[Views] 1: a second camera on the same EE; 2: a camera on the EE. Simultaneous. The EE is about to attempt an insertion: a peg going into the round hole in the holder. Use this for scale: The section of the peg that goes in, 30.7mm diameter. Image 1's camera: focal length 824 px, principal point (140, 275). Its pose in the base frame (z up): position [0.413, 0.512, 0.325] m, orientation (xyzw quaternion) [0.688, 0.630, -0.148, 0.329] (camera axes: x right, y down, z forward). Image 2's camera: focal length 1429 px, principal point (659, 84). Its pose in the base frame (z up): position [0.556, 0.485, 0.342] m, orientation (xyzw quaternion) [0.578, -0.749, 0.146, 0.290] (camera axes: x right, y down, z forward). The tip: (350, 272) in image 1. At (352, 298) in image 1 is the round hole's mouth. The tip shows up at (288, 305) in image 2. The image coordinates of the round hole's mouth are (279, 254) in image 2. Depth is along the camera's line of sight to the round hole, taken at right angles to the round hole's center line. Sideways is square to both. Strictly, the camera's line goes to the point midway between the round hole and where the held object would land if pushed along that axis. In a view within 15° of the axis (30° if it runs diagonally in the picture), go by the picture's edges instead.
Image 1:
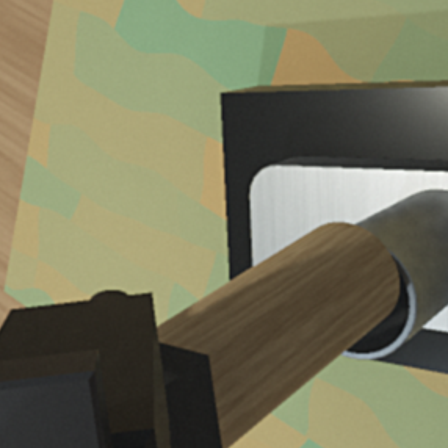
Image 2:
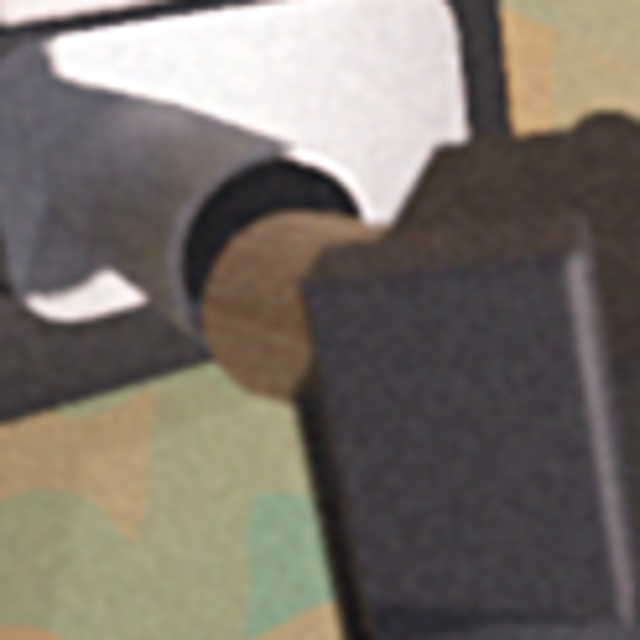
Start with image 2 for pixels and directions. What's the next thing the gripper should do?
Swing the peg's tail end 8.6° toward the bottom of the picture, pivoting on its tip. Shift the peg 6 mm toward the top of the picture and 5 mm to the near side. Then slide it straight in.
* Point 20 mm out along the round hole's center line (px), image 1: (319, 320)
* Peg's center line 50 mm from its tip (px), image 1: (242, 349)
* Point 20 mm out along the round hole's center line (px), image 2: (330, 281)
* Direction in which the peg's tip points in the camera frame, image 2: [-0.66, 0.02, 0.75]
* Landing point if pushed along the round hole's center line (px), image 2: (282, 302)
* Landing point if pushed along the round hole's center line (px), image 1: (353, 270)
